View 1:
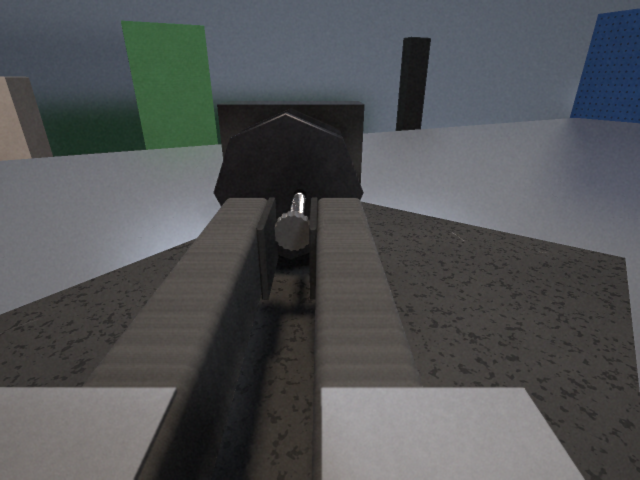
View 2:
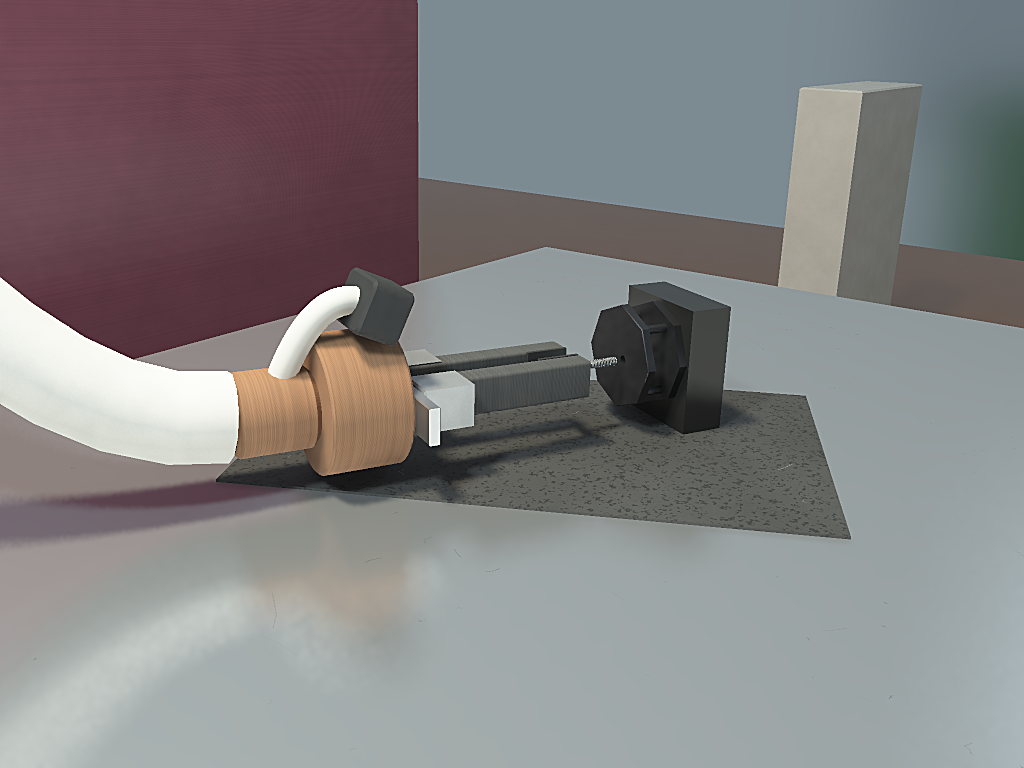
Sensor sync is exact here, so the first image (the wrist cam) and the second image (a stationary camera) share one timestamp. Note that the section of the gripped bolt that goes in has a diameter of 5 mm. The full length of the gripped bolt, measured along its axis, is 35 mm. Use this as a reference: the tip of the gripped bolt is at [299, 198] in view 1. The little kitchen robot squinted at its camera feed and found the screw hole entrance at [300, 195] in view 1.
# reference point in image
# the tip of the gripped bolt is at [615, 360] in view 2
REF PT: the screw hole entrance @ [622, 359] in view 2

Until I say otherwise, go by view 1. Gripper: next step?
It's lined up and straight, so push it straight in.
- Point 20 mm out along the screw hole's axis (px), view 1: [297, 211]
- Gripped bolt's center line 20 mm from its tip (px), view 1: [296, 216]
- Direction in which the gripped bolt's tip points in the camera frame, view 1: [0.01, -0.42, 0.91]
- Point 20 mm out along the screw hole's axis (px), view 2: [593, 364]
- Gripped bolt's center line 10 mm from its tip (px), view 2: [600, 363]
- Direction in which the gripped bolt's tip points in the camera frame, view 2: [0.89, -0.13, 0.44]
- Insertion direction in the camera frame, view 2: [0.89, -0.13, 0.44]
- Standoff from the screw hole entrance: 0.5 cm
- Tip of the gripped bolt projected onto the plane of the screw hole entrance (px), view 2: [622, 359]
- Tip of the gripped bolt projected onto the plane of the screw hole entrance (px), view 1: [300, 194]
